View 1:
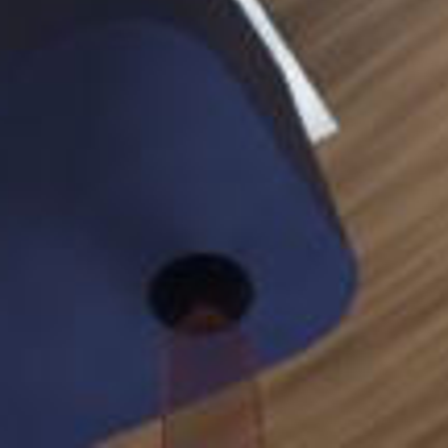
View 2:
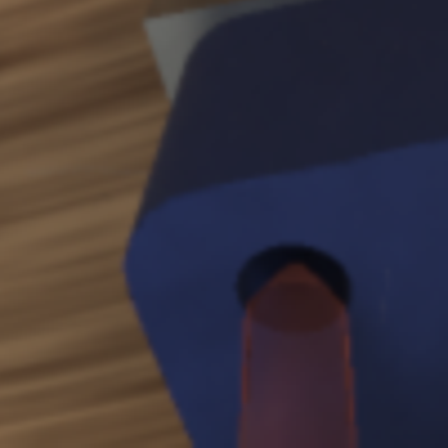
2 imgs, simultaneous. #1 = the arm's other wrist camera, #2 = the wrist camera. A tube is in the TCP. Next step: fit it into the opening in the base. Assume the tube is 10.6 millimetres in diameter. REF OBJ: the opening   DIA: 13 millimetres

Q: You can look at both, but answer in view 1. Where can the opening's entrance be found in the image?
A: (201, 295)

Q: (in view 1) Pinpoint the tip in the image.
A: (205, 312)

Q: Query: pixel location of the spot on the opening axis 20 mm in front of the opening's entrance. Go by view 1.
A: (216, 392)

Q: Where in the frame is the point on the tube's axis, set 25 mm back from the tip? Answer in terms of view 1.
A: (213, 437)

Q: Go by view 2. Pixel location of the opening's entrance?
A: (294, 290)

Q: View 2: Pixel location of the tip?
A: (295, 273)

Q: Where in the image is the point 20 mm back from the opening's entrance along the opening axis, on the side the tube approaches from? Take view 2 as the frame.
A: (285, 391)

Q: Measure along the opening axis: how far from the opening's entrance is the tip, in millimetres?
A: 0.2 mm

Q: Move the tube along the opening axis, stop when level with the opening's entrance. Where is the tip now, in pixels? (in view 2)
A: (295, 272)

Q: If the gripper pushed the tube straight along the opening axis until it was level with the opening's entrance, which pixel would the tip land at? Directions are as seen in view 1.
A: (204, 311)

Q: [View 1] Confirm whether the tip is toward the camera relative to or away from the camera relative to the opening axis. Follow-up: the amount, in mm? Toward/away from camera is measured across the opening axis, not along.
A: away, 2.6 mm

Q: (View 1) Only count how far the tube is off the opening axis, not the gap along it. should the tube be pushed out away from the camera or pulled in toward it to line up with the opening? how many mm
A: pulled in toward the camera, 2.6 mm

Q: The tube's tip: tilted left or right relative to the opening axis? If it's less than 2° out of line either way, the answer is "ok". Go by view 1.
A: right
